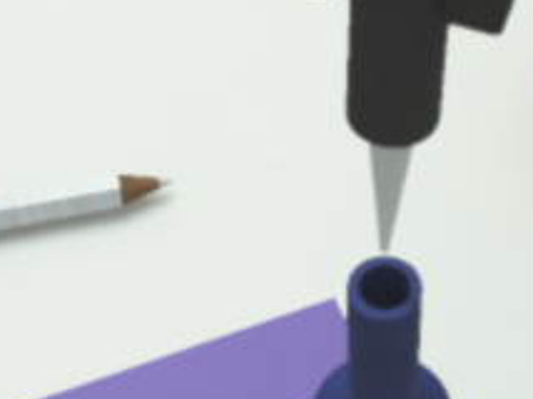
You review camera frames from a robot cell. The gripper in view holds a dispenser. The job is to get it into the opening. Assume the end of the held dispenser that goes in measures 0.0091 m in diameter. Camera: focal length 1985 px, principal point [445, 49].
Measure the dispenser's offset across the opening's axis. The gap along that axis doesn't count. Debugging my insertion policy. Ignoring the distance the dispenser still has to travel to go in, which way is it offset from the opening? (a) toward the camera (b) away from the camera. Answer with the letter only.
b
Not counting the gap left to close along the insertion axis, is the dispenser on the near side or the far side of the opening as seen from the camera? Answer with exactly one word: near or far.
far
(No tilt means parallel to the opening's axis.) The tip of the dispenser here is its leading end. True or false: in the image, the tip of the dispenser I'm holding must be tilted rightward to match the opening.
True
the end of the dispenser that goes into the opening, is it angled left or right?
left
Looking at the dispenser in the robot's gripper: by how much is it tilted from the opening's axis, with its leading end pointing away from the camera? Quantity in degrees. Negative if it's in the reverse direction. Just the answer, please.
-3
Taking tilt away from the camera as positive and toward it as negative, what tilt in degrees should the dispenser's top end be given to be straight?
-3°
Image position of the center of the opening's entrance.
[384, 287]
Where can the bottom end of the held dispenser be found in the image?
[384, 248]
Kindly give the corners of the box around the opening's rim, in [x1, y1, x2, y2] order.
[357, 264, 411, 309]
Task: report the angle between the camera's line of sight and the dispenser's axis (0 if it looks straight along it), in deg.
38
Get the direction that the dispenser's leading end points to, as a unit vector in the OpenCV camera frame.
[-0.06, 0.69, 0.72]
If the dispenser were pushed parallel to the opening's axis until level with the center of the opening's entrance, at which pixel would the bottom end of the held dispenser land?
[383, 281]
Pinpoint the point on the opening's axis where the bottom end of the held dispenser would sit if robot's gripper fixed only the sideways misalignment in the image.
[385, 253]
